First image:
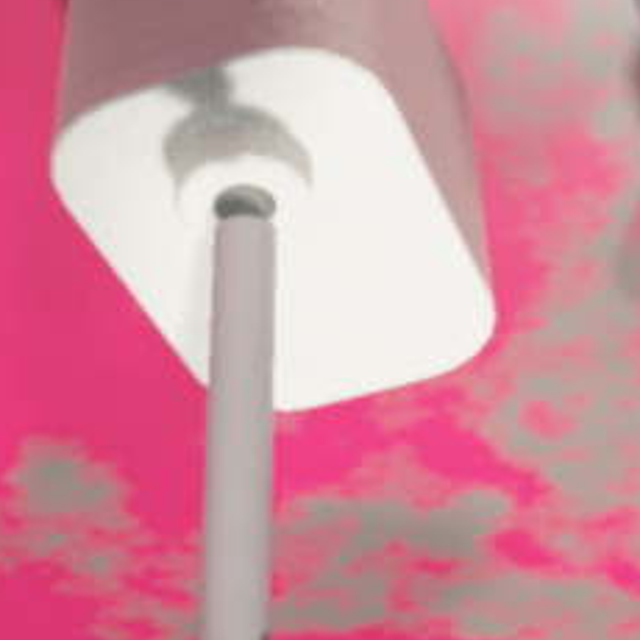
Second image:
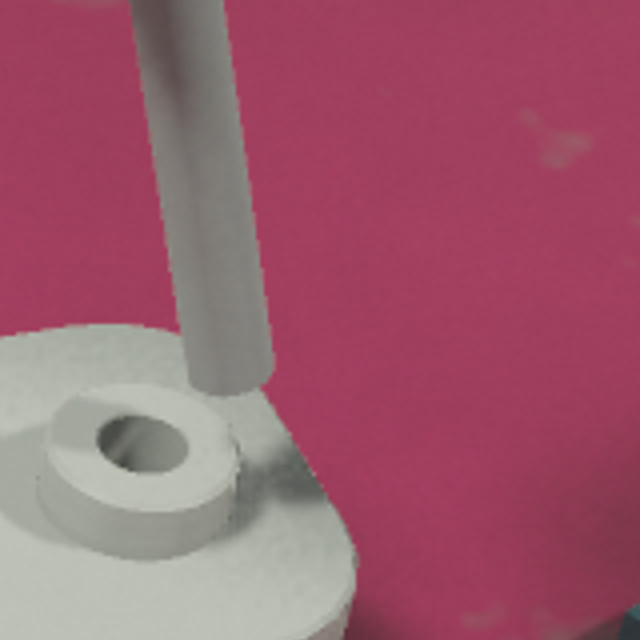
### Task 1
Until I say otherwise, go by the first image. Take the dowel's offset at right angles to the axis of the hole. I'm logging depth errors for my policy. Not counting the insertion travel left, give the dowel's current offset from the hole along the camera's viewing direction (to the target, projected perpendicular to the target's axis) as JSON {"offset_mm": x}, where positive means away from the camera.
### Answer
{"offset_mm": -5}
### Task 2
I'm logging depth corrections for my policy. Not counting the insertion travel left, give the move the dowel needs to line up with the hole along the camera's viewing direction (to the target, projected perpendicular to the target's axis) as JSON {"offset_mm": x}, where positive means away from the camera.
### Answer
{"offset_mm": 5}
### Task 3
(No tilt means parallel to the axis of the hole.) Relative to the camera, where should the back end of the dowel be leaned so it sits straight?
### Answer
Toward the camera
